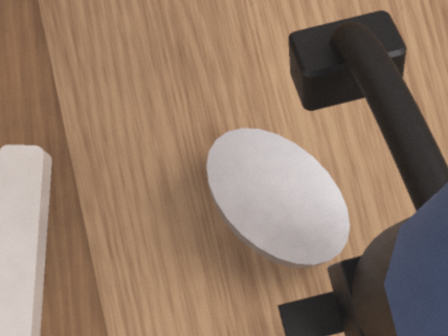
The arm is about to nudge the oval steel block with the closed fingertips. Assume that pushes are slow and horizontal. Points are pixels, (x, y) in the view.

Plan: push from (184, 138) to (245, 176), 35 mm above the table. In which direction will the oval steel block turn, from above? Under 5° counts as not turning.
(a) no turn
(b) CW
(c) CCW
a
